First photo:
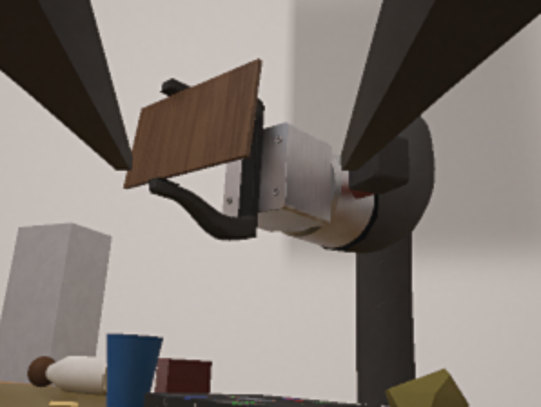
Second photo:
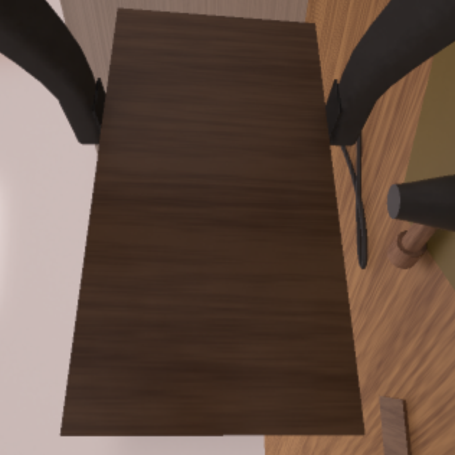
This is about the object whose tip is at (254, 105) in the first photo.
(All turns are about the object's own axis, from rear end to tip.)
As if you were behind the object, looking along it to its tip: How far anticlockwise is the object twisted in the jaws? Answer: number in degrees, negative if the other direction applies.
+5
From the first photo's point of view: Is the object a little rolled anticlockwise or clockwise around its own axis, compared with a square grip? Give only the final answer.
clockwise
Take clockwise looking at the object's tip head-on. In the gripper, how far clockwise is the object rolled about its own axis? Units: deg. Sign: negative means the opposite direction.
+5
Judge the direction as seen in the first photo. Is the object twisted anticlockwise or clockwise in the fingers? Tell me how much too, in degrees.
clockwise, 5°
